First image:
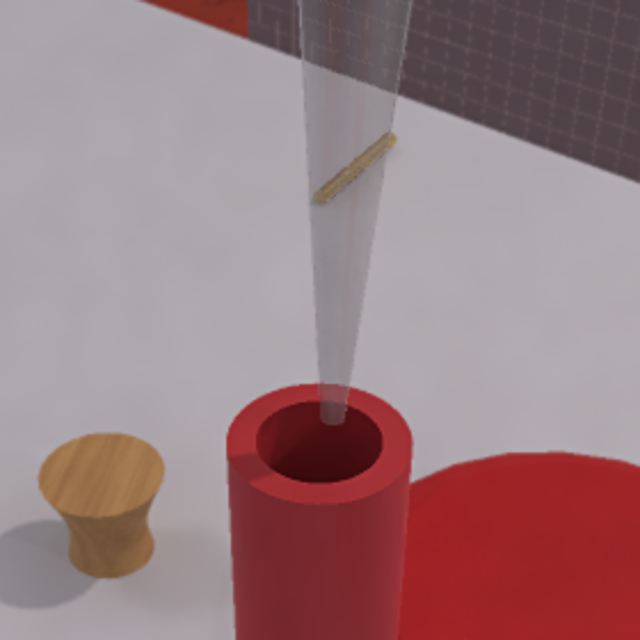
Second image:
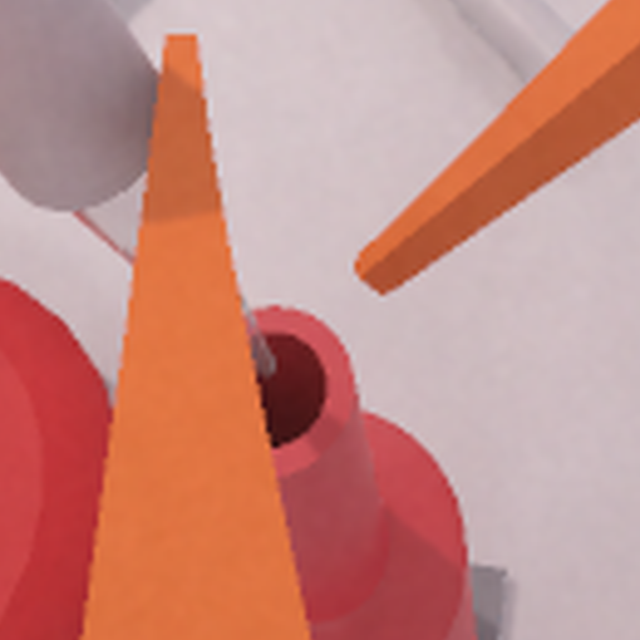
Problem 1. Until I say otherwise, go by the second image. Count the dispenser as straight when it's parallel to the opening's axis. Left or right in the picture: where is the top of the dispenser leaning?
Left

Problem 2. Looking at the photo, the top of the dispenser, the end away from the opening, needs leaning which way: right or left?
right

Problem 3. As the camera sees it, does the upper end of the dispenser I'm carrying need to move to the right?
Yes

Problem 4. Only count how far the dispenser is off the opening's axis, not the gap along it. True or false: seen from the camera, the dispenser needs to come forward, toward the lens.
True

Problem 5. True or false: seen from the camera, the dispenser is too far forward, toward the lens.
False
